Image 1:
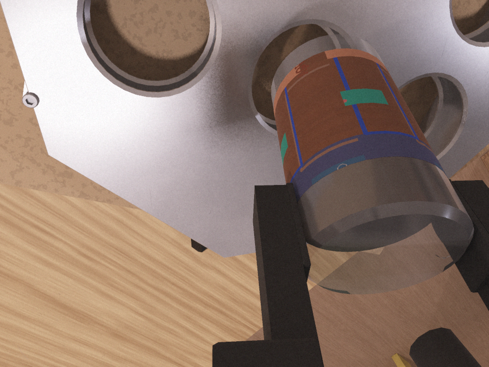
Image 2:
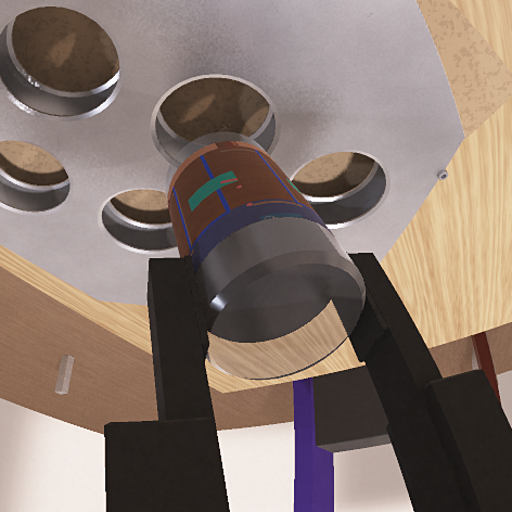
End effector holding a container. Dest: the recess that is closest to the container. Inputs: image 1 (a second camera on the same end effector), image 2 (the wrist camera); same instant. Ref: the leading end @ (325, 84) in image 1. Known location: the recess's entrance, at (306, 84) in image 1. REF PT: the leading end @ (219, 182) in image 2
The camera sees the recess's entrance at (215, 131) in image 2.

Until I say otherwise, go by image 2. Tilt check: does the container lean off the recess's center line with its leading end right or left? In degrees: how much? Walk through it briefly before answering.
Leading end at (219, 182)
50 mm back along its center line: (257, 259)
If it were straight, that would be at (221, 295)
The difference has a component of 34.8 px right
At about 3.29 px/mm, that's 34.8 / 3.29 = 10.6 mm
Its tail end leans asin(10.6 / 50) = 12° that way, so its leading end points left
Final answer: 12° left
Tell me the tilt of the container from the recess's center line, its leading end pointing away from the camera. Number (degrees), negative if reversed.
17
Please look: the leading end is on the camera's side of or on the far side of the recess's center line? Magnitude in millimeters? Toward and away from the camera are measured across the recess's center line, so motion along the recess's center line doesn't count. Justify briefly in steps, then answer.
Image 2: leading end at (219, 182), recess at (215, 131)
Image 1: leading end at (325, 84), recess at (306, 84)
Let g be the gap along the axis, d the offset away from image 2's camera, and s the offset to the right in image 2
s ≈ 0.7 mm
In image 2 it looks 20.1 mm out along the axis: 0.6 g + 0.8 d = 20.1
In image 1 it looks 6.3 mm out along the axis: 0.44 g - 0.64 d - 0.63 s = 6.3
Solving: g = 24.8 mm, d = 6.5 mm
Final answer: 6.5 mm to the far side
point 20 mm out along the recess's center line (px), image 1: (323, 96)
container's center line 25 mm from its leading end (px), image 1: (339, 125)
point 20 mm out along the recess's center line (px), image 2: (216, 162)
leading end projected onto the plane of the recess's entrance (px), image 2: (217, 142)
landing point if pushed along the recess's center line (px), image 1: (303, 70)
